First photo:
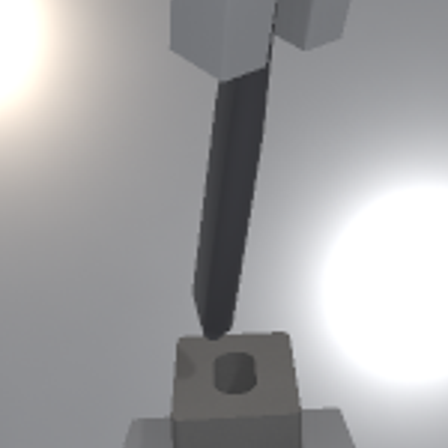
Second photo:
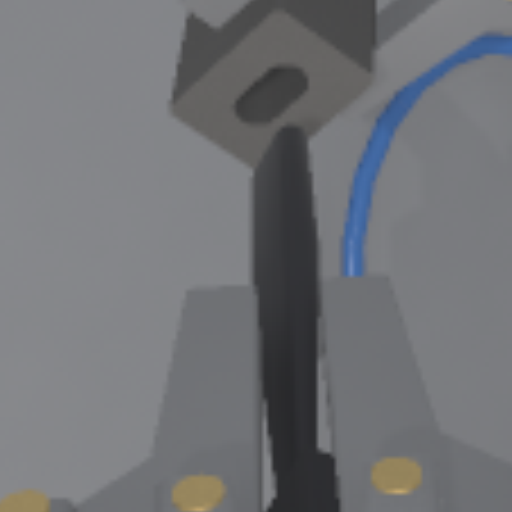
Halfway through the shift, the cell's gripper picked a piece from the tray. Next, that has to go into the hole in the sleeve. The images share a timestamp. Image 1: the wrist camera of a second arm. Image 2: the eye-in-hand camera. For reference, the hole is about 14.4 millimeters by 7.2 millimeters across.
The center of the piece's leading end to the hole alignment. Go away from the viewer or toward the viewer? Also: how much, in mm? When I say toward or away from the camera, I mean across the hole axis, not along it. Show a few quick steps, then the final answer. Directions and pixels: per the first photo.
The first photo: leading end at [209, 324], hole at [234, 372]
The second photo: leading end at [279, 150], hole at [271, 95]
Let g be the gap along the axis, d the offset away from the first photo's camera, and s the offset to the right in the first photo
s ≈ -3.9 mm
In the first photo it looks 8.2 mm out along the axis: 0.86 g + 0.5 d + 0.01 s = 8.2
In the second photo it looks 2.1 mm across the axis (right is positive): -0.57 d - 0.82 s = 2.1
Solving: g = 8.5 mm, d = 1.9 mm
Answer: Toward, 1.9 mm
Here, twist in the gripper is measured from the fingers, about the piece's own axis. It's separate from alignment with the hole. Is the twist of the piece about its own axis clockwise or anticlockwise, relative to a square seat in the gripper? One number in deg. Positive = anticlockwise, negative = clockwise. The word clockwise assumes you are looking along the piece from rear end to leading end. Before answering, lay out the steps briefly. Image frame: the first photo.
Across its leading end, its midline runs from [200, 325] to [219, 324]
Square in the fingers, that would run from [203, 328] to [216, 320]
So it's rolled about 31° clockwise
Answer: -31
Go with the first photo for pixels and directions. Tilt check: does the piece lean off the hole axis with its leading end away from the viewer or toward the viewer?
Away
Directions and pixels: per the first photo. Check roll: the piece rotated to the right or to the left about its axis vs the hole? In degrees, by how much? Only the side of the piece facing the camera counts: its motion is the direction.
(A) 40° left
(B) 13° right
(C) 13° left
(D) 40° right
B
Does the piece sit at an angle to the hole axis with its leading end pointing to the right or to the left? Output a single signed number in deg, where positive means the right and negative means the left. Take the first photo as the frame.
-8
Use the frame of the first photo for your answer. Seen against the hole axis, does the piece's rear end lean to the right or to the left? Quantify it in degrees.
Right, 8°
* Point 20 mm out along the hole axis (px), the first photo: [230, 266]
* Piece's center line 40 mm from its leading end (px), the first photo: [237, 127]
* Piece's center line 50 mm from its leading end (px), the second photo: [287, 315]
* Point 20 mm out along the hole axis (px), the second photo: [262, 182]
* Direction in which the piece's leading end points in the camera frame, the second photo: [-0.09, -0.24, 0.97]
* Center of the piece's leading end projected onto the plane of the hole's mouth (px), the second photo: [282, 114]
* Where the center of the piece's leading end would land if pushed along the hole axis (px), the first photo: [212, 368]
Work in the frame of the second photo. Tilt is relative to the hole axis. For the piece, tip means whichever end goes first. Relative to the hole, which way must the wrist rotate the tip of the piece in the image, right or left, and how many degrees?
Right, 3 degrees
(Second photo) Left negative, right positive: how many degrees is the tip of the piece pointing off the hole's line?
-3°
